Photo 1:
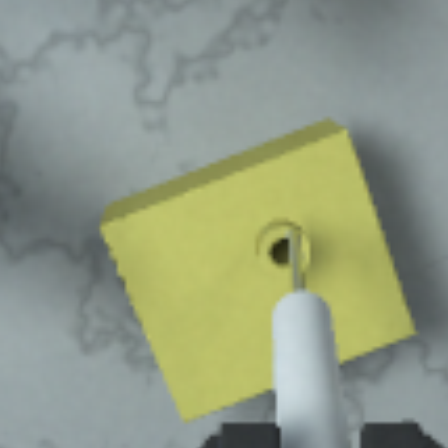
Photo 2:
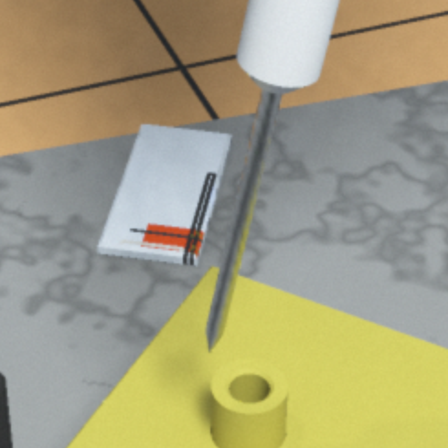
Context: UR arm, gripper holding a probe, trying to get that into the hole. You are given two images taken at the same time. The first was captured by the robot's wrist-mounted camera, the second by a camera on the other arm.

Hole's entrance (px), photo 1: (284, 253)
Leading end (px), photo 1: (293, 227)
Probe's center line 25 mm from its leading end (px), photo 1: (299, 287)
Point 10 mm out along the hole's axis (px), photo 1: (290, 264)
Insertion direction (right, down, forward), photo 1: [-0.10, -0.34, 0.93]
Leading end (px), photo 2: (209, 351)
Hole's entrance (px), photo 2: (249, 385)
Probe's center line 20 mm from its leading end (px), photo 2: (245, 203)
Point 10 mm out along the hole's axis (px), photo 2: (251, 322)
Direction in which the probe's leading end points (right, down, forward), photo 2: [-0.22, 0.73, 0.65]
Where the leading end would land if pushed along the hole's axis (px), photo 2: (209, 407)
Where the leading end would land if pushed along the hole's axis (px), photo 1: (287, 219)
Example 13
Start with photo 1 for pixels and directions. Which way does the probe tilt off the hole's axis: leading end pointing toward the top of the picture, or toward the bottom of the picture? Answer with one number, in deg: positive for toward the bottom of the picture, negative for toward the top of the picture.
-10
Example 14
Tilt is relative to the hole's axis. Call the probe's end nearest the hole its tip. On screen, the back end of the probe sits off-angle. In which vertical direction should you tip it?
Up
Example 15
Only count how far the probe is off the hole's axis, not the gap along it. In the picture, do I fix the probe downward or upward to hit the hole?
Fix it downward in the picture.
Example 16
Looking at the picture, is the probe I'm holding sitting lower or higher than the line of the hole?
higher
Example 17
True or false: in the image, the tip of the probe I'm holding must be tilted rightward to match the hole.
False
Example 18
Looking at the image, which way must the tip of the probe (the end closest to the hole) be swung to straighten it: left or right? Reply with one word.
left
